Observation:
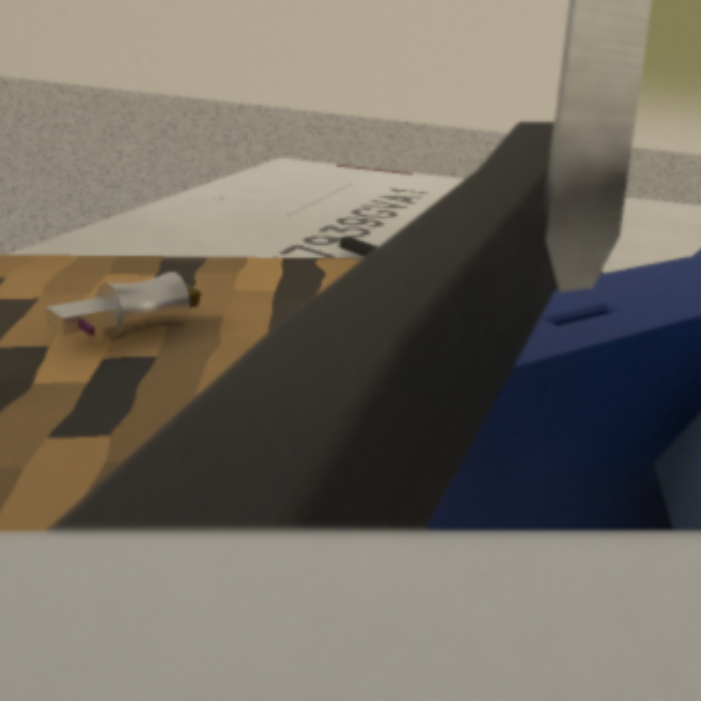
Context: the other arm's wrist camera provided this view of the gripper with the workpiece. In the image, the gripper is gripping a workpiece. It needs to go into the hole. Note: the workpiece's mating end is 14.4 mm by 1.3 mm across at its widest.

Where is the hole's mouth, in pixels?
[582, 314]
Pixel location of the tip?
[574, 289]
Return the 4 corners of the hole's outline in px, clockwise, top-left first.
[547, 318], [606, 305], [616, 309], [557, 323]
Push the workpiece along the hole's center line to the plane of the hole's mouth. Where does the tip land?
[562, 418]
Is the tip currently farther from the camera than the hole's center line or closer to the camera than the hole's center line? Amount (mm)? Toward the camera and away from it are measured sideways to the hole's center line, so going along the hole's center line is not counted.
closer, 48.4 mm
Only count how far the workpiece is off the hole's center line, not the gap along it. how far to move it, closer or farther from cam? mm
farther, 48.4 mm
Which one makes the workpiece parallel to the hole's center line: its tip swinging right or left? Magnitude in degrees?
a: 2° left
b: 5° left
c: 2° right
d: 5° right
c
